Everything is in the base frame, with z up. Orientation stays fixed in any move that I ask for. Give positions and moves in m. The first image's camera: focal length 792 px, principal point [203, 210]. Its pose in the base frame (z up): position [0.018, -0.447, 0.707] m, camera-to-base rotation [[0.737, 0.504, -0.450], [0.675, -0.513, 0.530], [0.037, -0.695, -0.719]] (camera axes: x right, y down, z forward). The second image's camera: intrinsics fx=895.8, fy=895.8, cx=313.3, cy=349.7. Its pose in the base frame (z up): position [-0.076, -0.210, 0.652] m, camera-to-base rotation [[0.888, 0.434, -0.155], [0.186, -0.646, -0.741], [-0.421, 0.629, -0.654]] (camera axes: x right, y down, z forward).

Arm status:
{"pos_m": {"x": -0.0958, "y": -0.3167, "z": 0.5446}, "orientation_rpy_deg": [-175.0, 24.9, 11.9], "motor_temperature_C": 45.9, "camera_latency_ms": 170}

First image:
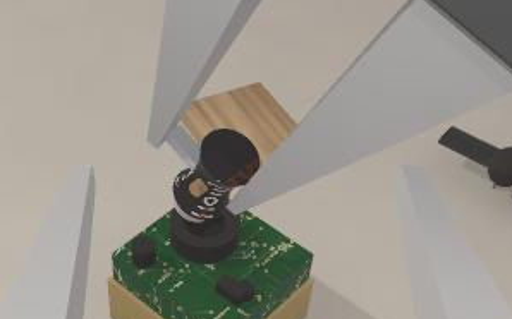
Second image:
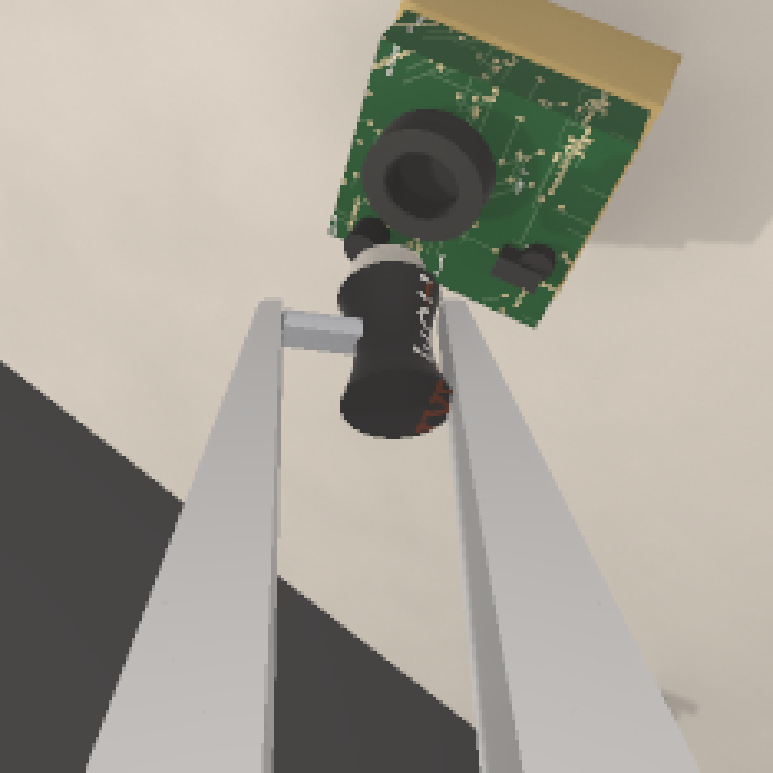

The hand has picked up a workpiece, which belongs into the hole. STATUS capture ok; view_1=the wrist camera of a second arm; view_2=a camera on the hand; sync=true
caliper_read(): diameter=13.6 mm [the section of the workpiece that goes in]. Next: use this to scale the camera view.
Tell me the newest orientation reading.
[-175.0, 24.9, 11.9]

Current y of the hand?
-0.3167 m

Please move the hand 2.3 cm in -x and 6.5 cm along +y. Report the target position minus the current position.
{"x": -0.0230, "y": 0.0650, "z": 0.0000}
